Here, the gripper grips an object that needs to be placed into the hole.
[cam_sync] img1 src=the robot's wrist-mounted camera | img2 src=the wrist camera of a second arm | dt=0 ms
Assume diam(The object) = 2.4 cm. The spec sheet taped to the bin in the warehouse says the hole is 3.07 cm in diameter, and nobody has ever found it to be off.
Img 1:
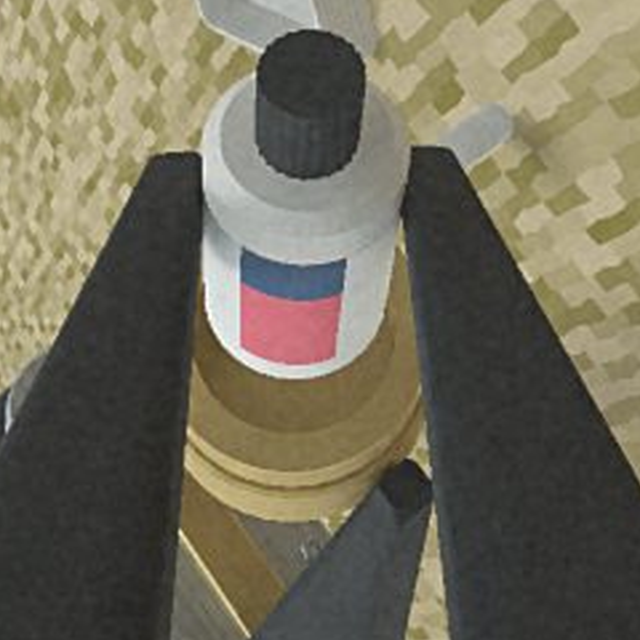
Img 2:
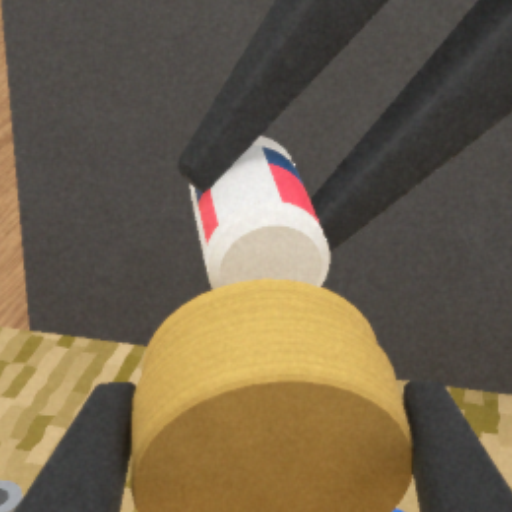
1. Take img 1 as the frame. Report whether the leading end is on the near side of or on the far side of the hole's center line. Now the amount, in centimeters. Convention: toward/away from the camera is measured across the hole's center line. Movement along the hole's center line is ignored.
Near side, 0.5 cm

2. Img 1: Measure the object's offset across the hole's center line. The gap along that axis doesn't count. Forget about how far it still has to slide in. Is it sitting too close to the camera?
Yes

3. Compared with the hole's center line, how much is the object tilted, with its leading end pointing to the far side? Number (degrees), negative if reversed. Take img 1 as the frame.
-7

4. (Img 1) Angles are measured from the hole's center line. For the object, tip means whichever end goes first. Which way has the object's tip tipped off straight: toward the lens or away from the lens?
Toward the lens, by 7°.
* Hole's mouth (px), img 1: [293, 328]
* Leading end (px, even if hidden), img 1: [295, 298]
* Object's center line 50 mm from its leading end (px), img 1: [311, 76]
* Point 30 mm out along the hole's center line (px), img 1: [291, 250]
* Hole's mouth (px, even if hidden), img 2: [261, 371]
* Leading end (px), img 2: [271, 270]
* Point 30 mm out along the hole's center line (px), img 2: [248, 263]
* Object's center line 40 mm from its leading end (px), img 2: [242, 176]
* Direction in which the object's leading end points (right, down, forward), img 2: [0.19, 0.46, -0.87]
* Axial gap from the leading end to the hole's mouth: 2.5 cm
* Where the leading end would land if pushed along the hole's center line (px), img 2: [284, 359]
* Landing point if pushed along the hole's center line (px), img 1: [297, 358]

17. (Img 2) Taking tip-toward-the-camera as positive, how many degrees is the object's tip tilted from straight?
6 degrees

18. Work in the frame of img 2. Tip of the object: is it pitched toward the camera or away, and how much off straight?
Toward, 6°
